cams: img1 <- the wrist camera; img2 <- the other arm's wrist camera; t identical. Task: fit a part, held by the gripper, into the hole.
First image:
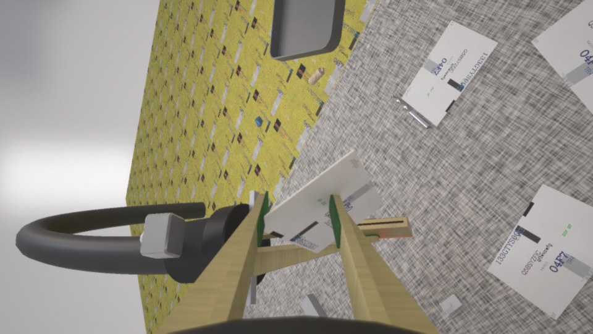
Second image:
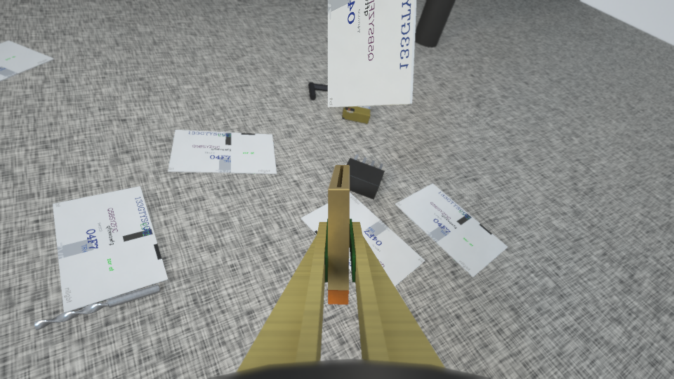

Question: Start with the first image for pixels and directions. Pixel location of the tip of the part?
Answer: (350, 228)
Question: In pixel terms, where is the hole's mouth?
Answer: (364, 224)
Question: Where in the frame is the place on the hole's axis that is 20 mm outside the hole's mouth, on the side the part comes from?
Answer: (358, 218)
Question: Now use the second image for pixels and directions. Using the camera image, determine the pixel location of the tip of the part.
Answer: (363, 106)
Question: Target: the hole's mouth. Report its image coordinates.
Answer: (340, 174)
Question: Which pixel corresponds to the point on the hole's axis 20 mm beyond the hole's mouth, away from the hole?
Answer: (341, 124)
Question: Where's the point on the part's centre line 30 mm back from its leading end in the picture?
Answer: (364, 21)
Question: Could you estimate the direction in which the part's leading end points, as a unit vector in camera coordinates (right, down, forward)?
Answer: [0.00, 0.98, 0.20]
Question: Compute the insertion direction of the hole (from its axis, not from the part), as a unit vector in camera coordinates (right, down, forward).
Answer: [0.00, 0.98, 0.20]
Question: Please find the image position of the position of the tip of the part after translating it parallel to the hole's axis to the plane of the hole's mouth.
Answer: (361, 176)
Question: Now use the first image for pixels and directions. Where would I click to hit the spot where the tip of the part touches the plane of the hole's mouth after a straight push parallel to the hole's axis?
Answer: (359, 236)
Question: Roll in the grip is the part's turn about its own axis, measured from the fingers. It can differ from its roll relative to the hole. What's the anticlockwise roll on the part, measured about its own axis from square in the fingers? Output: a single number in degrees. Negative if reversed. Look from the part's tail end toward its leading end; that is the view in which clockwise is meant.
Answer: 32.0
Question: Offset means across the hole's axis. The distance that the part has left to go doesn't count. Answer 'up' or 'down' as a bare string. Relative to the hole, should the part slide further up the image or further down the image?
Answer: up
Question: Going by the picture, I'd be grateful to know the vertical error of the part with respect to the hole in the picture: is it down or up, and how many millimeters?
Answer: Down, 8.3 mm
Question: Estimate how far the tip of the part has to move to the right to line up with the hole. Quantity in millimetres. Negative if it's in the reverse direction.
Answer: 4.4
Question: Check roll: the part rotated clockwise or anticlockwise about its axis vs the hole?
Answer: anticlockwise
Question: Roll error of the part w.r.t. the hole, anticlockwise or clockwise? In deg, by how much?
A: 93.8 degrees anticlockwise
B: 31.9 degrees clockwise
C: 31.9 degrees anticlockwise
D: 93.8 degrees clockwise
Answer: C
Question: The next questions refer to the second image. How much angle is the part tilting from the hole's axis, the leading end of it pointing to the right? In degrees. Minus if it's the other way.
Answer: 0.0
